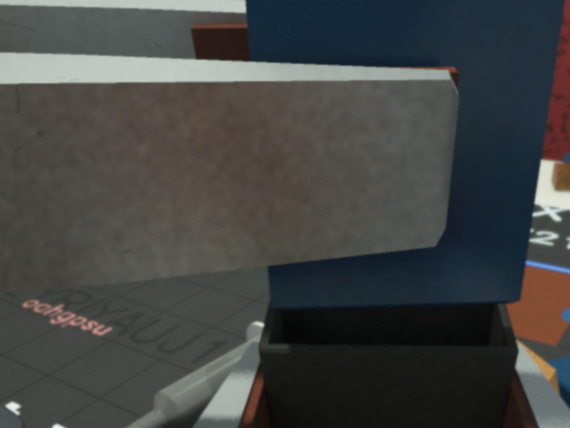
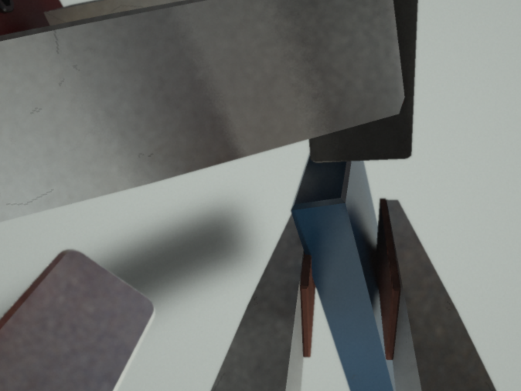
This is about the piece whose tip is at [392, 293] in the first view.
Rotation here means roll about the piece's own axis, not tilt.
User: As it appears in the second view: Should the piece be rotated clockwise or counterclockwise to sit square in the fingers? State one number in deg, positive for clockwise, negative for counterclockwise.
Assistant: -5

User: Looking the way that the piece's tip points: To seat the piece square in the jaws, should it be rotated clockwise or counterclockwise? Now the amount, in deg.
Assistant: Clockwise, 5 degrees
